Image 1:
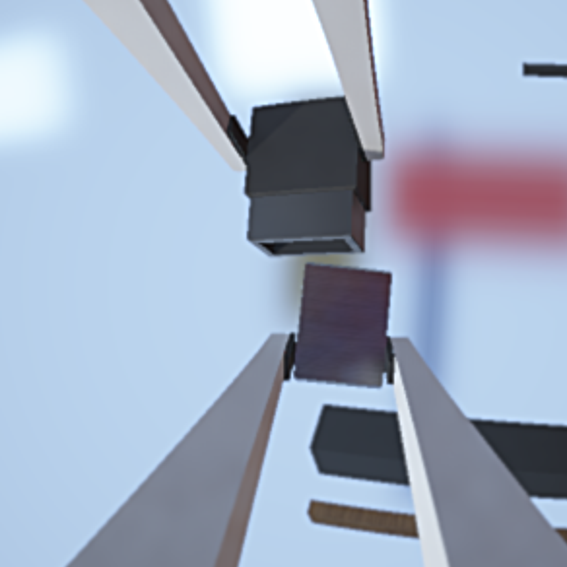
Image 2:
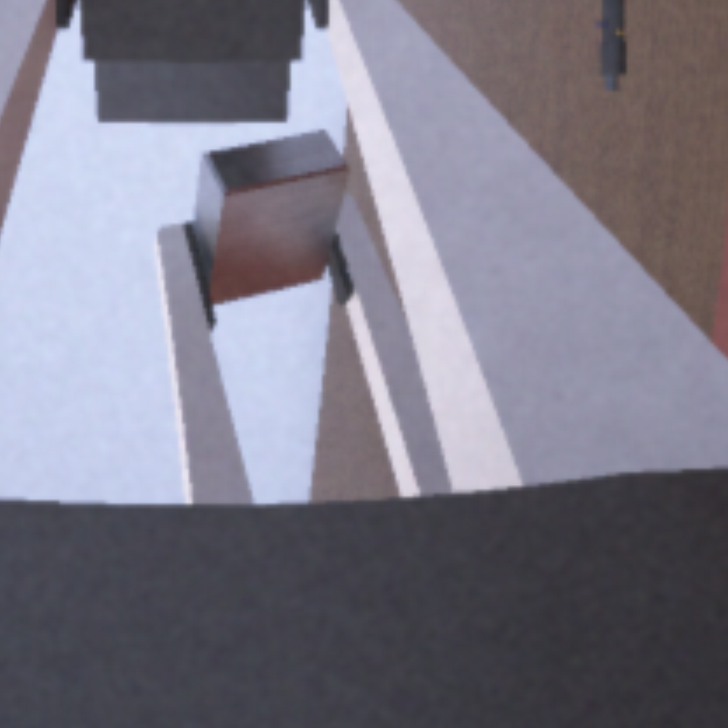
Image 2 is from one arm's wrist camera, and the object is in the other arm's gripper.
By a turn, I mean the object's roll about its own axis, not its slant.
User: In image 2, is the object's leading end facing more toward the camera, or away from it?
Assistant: Toward

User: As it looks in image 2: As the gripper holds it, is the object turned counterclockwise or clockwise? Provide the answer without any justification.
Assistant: Counterclockwise

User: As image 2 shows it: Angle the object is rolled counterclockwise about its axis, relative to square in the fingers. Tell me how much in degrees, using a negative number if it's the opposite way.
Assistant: 5
